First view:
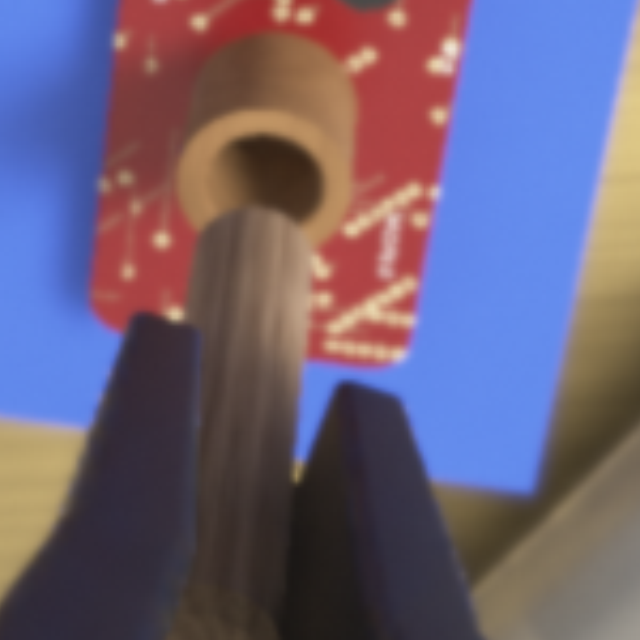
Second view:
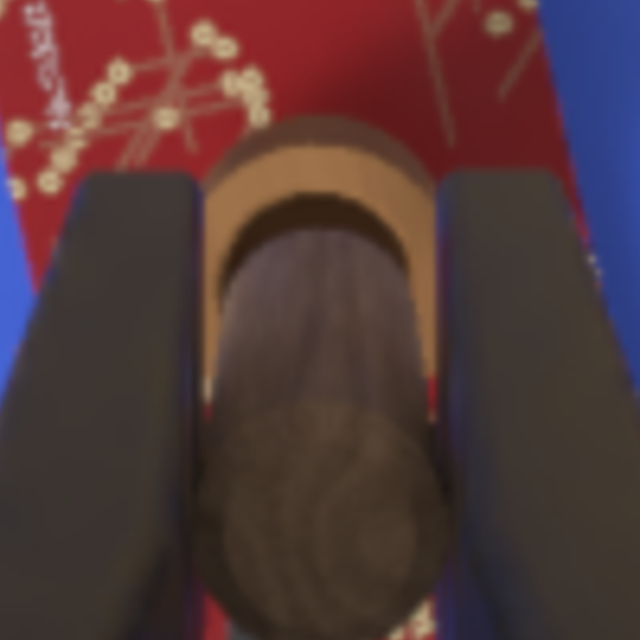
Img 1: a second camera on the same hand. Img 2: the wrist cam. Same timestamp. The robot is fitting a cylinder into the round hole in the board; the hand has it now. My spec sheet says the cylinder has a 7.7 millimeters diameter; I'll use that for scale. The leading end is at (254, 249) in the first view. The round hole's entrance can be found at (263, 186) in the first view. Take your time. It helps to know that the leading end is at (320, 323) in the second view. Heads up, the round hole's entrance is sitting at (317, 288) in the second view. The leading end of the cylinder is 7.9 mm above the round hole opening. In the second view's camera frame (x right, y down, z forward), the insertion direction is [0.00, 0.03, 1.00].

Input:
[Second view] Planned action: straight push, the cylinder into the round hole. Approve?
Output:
Yes. It's lined up and straight, so push it straight in.
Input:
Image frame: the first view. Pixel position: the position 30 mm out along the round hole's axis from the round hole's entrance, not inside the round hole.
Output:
(227, 470)
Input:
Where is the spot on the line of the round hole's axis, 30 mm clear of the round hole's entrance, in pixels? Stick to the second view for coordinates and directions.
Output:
(317, 434)
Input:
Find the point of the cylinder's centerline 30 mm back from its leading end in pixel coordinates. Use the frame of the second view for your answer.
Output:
(320, 487)
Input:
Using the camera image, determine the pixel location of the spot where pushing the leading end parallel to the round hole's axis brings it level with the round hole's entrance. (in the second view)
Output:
(320, 290)
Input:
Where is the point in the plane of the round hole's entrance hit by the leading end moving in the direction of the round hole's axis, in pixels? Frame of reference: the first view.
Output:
(262, 184)
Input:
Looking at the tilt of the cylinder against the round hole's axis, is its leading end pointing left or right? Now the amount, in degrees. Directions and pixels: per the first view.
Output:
0 deg
